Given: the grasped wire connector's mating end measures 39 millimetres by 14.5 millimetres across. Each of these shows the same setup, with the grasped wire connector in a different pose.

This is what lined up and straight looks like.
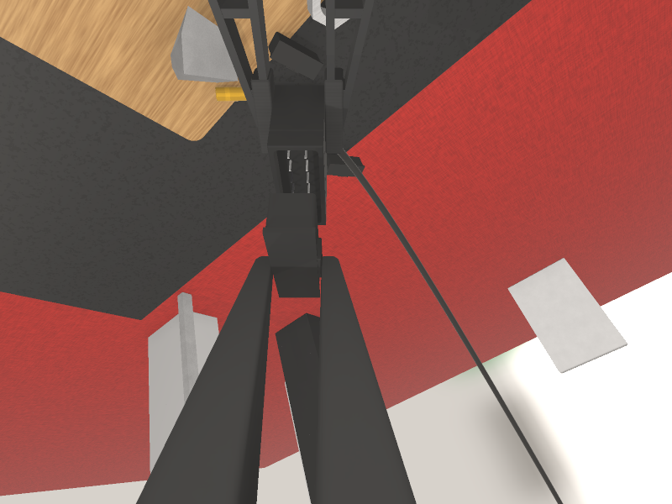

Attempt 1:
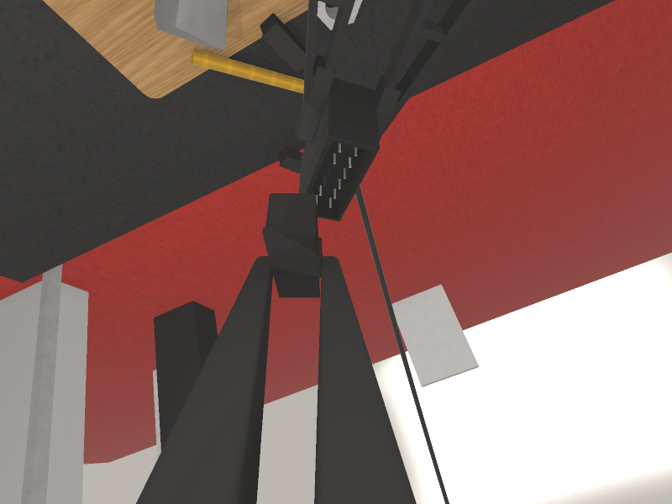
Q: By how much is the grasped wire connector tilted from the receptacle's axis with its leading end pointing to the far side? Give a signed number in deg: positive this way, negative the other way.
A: 0

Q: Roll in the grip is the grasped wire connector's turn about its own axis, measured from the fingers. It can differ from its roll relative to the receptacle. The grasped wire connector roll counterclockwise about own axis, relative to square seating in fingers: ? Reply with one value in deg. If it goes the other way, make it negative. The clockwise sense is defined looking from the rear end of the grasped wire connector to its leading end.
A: 0

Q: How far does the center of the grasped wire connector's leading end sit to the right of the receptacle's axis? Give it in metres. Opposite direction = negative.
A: -0.0129

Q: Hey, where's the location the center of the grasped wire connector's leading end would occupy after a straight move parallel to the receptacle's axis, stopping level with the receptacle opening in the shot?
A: (300, 183)

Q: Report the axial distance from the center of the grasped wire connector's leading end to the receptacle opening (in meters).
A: 0.0219 m

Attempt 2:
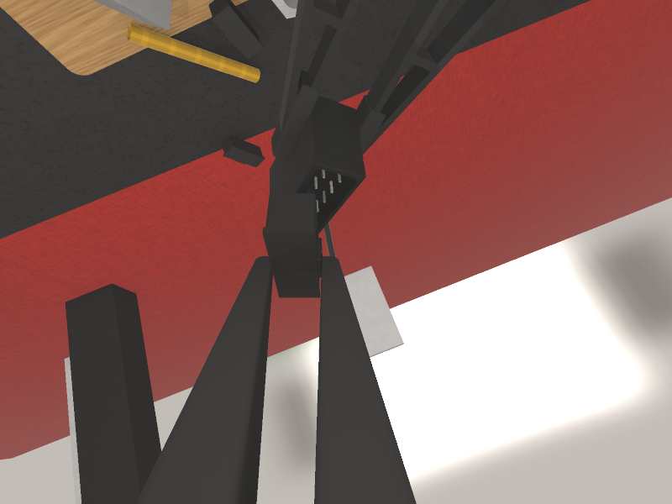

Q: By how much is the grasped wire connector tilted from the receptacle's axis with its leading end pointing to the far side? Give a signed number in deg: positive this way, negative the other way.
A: 3

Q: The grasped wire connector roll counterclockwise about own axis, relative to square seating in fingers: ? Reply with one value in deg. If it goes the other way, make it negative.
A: 0

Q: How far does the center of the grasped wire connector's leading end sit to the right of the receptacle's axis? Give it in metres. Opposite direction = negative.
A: -0.0061

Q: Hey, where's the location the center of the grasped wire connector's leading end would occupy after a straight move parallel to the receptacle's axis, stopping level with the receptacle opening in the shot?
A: (296, 209)

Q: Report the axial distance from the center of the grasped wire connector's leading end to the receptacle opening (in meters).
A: 0.0089 m

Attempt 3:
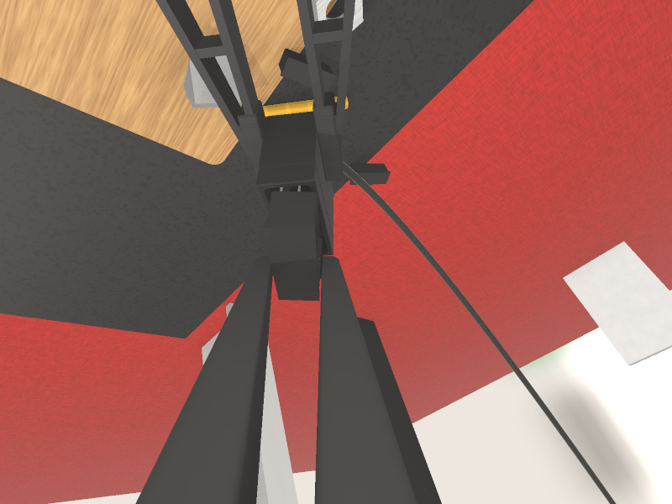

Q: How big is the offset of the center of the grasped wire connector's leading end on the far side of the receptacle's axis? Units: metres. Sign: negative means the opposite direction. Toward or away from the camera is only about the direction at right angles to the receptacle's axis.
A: 0.0000

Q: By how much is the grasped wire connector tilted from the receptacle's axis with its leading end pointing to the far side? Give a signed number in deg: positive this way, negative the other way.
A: 4

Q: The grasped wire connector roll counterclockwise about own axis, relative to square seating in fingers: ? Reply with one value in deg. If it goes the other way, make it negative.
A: 0

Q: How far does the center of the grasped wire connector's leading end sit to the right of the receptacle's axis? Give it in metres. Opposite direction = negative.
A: 0.0000

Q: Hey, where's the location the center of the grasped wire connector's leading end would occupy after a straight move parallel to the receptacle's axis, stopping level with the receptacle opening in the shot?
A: (299, 224)

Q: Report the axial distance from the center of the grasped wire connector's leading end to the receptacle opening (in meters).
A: 0.0028 m

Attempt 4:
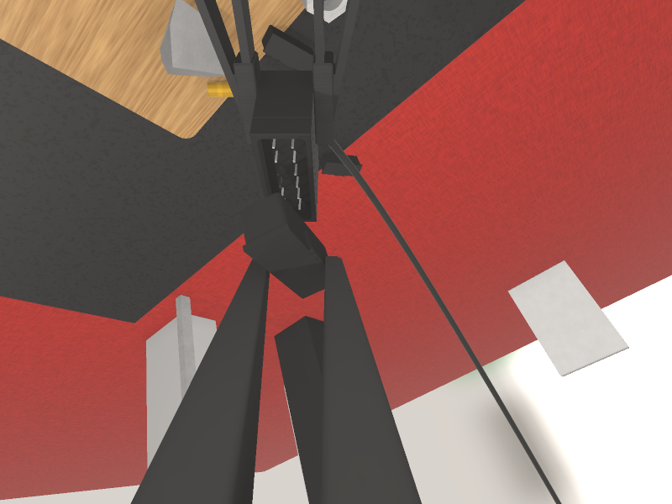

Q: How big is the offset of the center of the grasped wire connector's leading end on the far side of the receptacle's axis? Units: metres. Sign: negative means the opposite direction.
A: 0.0095

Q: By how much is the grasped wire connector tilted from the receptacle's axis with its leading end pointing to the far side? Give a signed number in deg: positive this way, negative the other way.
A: 3

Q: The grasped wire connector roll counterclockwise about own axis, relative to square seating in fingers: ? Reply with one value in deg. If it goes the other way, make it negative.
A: 21

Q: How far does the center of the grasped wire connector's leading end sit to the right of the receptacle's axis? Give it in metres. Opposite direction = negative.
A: 0.0011

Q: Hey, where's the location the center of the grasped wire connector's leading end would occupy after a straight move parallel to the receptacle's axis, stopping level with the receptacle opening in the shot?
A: (288, 202)

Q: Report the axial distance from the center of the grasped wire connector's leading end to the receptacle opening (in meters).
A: 0.0131 m

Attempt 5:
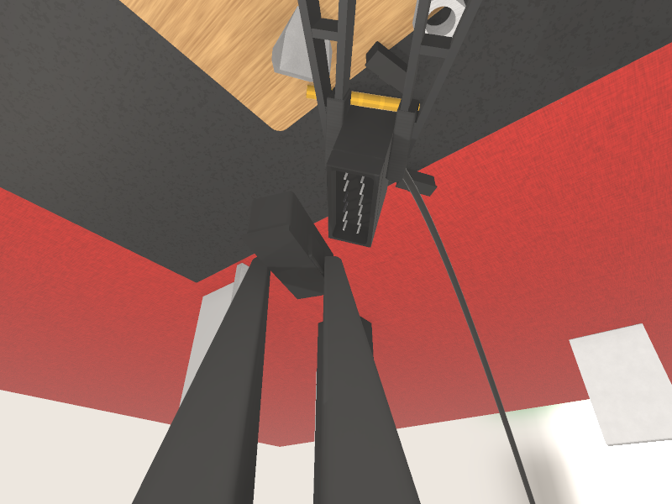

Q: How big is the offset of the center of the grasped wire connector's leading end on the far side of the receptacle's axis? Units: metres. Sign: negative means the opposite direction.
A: -0.0022

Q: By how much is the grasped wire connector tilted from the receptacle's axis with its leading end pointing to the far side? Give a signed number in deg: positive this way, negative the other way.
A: 4

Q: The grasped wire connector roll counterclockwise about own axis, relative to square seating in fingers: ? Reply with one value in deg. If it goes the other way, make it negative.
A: 19

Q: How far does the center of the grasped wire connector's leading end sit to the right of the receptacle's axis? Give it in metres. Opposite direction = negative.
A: -0.0160

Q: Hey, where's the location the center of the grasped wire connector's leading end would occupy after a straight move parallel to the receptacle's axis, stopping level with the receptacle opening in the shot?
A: (312, 192)

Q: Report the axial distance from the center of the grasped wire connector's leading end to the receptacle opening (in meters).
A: 0.0180 m

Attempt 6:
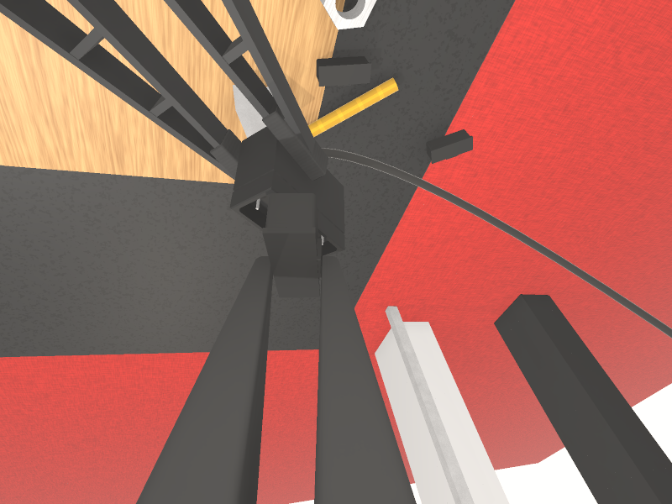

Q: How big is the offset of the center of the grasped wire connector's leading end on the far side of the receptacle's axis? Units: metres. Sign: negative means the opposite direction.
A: -0.0053

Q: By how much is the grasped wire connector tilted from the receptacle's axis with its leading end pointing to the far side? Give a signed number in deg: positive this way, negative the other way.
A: 0

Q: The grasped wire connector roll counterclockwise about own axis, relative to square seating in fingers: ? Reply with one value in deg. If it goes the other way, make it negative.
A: 0

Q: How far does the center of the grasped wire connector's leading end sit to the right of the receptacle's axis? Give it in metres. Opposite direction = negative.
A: 0.0020

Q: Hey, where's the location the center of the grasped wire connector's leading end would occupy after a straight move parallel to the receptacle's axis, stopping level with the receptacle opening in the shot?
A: (297, 222)

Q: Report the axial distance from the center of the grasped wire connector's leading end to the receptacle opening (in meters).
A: 0.0031 m

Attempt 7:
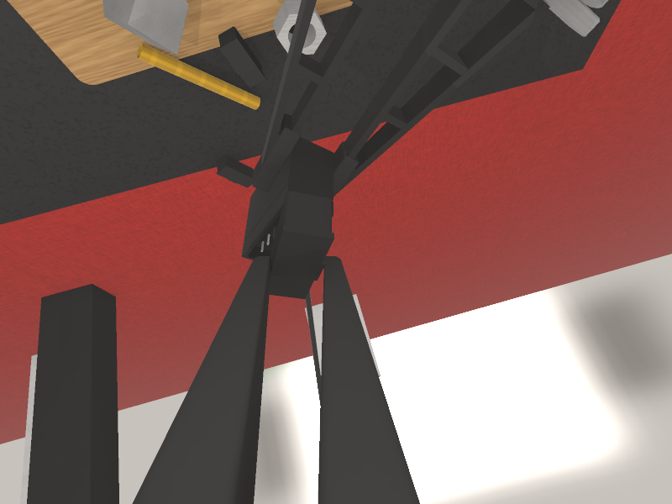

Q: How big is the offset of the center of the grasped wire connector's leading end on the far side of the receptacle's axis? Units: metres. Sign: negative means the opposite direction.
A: -0.0153

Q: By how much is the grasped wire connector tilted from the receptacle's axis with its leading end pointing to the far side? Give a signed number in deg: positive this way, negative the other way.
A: 0

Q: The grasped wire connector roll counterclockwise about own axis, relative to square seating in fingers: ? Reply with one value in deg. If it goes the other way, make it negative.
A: -16

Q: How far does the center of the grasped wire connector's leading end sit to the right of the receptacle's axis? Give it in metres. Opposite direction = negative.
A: 0.0049

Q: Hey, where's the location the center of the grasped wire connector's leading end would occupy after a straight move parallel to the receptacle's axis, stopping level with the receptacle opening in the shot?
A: (299, 215)

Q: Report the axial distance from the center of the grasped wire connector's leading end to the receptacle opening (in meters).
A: 0.0066 m
